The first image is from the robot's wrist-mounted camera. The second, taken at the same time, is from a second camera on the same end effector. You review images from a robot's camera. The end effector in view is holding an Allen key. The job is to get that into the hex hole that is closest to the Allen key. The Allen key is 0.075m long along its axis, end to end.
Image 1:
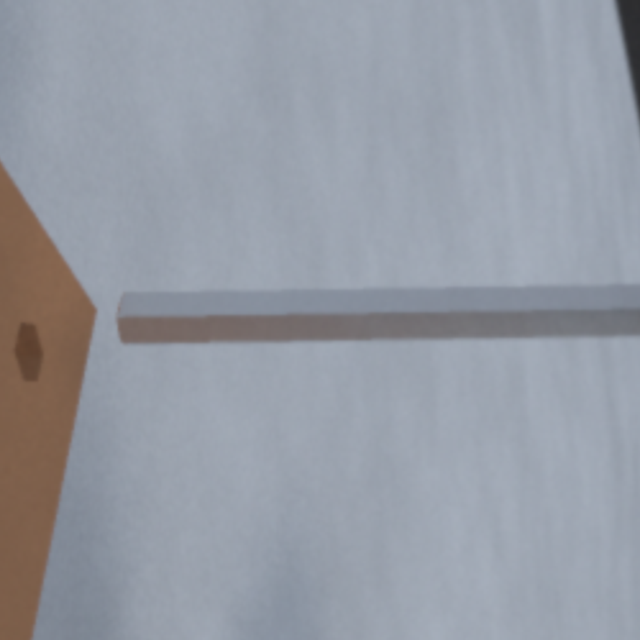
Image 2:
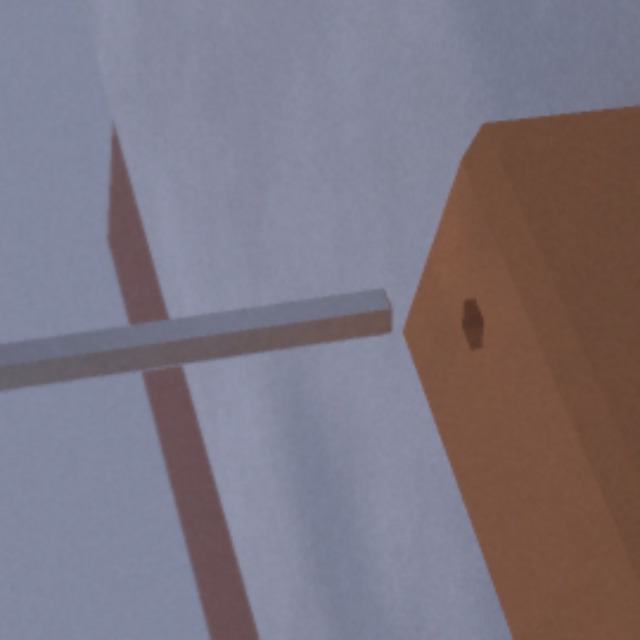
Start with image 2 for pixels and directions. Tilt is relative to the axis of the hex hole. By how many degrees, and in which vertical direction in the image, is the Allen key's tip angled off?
2° up
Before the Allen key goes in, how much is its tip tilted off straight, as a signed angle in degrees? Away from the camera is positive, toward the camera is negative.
+4°
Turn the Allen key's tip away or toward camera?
toward
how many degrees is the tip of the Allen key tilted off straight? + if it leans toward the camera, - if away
-4°
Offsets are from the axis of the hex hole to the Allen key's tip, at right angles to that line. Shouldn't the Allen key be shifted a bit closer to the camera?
Yes
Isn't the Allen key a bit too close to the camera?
No
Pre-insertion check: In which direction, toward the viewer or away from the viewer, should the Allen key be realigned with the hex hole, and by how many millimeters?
Toward the viewer, 1.2 mm
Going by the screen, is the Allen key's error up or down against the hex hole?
The error is up on the screen.
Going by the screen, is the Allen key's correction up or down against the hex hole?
The correction is down on the screen.
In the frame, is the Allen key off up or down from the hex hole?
up
